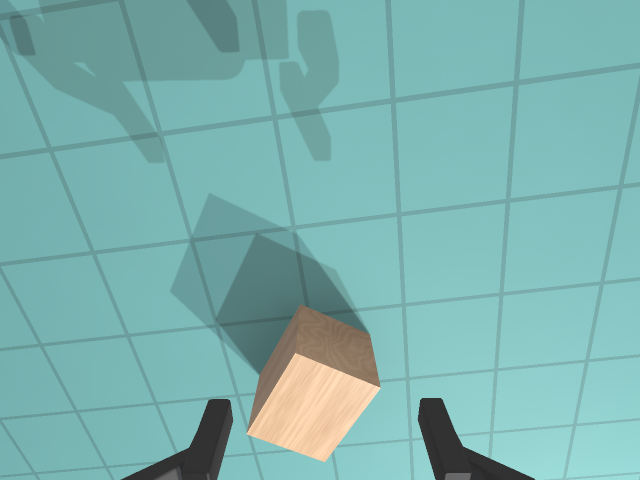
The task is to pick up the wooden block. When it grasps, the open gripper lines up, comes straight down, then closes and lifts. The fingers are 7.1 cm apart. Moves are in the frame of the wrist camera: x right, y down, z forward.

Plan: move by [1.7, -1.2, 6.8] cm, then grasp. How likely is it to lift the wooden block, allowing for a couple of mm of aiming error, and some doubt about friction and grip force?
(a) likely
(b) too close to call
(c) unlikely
c
